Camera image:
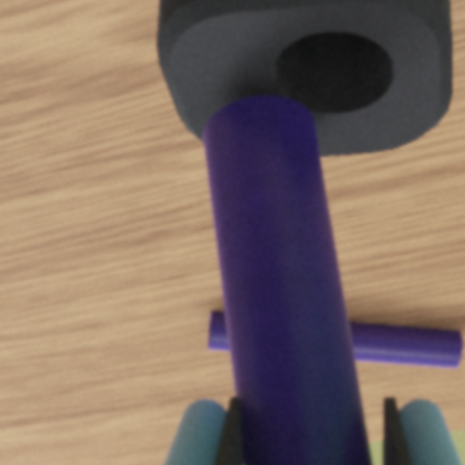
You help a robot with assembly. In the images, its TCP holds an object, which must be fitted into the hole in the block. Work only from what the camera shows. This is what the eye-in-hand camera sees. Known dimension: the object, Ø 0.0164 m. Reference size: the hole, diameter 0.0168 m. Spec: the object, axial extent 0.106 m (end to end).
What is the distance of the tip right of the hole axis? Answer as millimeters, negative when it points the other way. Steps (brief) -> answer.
Tip at (259, 133), hole at (333, 74)
Gap along the axis ≈ 2.9 mm
Pushed straight in, it lands at (259, 116)
Its miss has a component of 73.6 px left
Scale that way ≈ 7.05 px/mm
Offset = 73.6 / 7.05 = 10.4 mm
So: -10.4
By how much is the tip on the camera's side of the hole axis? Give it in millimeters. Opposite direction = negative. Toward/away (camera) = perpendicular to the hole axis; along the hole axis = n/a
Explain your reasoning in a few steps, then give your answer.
Tip at (259, 133), hole at (333, 74)
Gap along the axis ≈ 2.9 mm
Pushed straight in, it lands at (259, 116)
Its miss has a component of 43.0 px away from the camera
Scale that way ≈ 4.65 px/mm
Offset = 43.0 / 4.65 = 9.2 mm
So: -9.2
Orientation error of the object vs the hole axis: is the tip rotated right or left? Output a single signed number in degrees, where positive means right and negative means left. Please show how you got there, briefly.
Tip at (259, 133)
30 mm back along its center line: (286, 316)
If it were straight, that would be at (255, 317)
The difference has a component of 31.2 px right
At about 7.42 px/mm, that's 31.2 / 7.42 = 4.2 mm
Its back end leans asin(4.2 / 30) = 8° that way, so its tip points left
So: -8
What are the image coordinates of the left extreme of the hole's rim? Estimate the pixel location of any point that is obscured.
(272, 73)
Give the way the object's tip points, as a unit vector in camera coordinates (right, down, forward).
[-0.14, -0.93, 0.35]
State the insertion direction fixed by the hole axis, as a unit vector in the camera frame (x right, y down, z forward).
[0.00, -0.93, 0.36]
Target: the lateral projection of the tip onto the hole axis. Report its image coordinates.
(333, 91)
